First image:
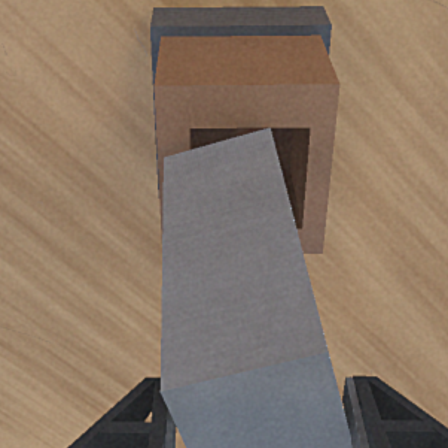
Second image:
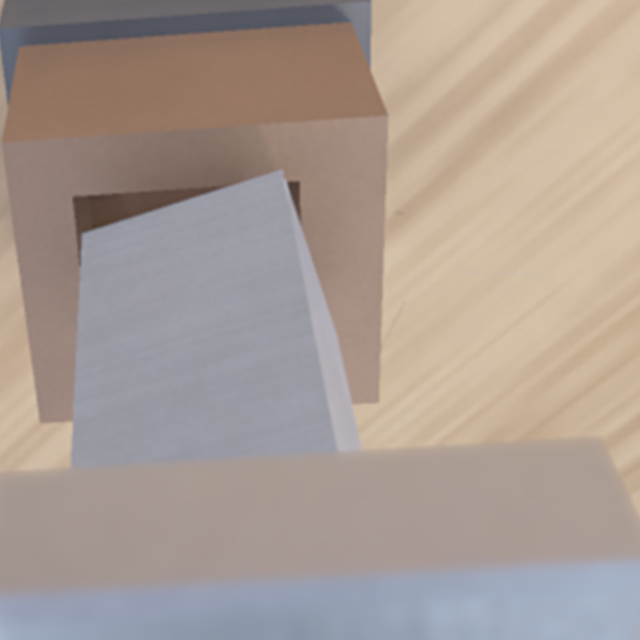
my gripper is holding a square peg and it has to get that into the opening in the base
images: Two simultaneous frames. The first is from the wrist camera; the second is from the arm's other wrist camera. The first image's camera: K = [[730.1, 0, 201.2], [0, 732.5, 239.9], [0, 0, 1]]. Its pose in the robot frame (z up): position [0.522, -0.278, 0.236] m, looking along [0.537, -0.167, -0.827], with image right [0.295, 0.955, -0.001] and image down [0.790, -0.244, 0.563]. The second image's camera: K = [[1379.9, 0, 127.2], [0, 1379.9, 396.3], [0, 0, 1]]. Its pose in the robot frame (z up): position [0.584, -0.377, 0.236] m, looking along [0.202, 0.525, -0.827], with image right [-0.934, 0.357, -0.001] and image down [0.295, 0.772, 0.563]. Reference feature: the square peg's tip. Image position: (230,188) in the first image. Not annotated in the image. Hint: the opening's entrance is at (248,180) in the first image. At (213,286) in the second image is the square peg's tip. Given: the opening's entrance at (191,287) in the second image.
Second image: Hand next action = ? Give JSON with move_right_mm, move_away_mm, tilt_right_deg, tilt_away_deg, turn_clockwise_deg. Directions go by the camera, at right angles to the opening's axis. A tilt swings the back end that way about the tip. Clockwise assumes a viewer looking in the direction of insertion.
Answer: {"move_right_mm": -2.7, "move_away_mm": 4.5, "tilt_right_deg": 0, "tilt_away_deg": -2, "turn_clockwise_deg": 16}
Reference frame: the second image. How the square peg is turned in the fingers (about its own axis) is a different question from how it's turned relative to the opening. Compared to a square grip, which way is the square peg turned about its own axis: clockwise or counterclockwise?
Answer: Counterclockwise
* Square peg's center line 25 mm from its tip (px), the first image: (239,251)
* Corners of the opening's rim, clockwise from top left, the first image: (189,128), (310,127), (302,228), (191,229)
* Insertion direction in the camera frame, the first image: [0.00, -0.56, 0.83]
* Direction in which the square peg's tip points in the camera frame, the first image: [-0.04, -0.56, 0.83]
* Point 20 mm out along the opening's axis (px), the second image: (197,373)
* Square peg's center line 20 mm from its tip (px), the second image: (222,383)
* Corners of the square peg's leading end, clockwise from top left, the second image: (82,234), (281,169), (337,336), (151,391)
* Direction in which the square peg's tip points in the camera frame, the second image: [0.00, -0.59, 0.81]
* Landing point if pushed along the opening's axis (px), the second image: (209,255)
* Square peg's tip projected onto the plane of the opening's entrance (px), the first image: (229,171)
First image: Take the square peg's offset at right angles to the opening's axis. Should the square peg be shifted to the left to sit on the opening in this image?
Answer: No
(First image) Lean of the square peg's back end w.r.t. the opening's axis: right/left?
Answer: Right
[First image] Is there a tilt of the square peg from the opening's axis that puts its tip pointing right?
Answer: No
